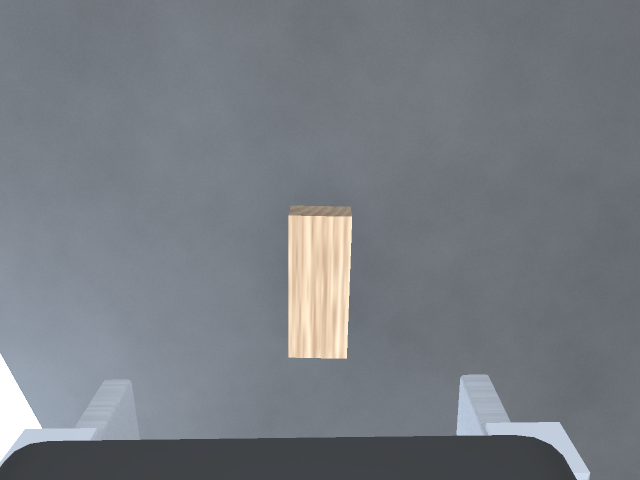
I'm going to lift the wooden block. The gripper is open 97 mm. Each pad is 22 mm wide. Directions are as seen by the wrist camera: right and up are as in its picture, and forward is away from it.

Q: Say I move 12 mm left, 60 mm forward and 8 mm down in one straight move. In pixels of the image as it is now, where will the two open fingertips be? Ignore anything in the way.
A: [152, 386] and [392, 383]

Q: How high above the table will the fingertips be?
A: 36 mm

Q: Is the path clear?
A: Yes.

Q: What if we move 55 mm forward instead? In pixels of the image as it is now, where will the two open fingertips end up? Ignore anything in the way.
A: [179, 368] and [424, 365]

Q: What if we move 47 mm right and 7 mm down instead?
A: [292, 430] and [613, 425]

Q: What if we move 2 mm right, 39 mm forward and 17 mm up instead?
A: [173, 332] and [437, 328]

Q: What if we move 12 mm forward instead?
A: [148, 397] and [448, 393]

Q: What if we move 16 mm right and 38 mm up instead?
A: [189, 281] and [509, 276]

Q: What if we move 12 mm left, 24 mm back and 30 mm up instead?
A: [62, 321] and [432, 315]
